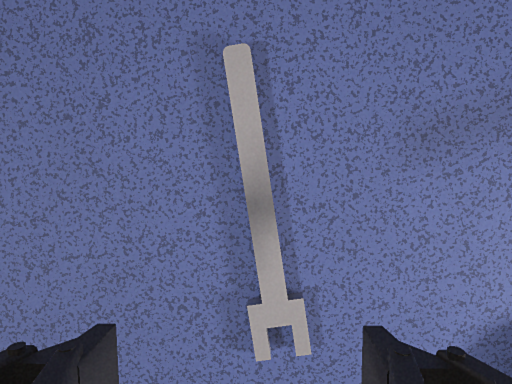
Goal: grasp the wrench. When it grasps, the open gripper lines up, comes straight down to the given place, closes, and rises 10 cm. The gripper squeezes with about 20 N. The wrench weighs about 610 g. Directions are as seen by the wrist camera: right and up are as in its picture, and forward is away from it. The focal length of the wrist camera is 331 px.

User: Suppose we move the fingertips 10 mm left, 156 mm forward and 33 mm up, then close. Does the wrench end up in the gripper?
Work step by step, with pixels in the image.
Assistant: Open fingertips: [184, 221] and [288, 221]
Their height above the table: 7 mm
Way in: clear.
The fingers overlap it by 5 mm from their tips.
Width at the pads: 21 mm
Once gripped, the pads press on it head-on.
Weight: about 610 g
Center of mass: [263, 221], 1 mm horizontally from the middle of where it's gripped
The pads can hold that.
Answer: Yes

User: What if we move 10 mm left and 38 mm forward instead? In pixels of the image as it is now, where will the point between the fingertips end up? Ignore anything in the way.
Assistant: [221, 315]

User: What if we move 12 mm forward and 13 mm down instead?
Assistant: [240, 373]

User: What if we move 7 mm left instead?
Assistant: [219, 356]
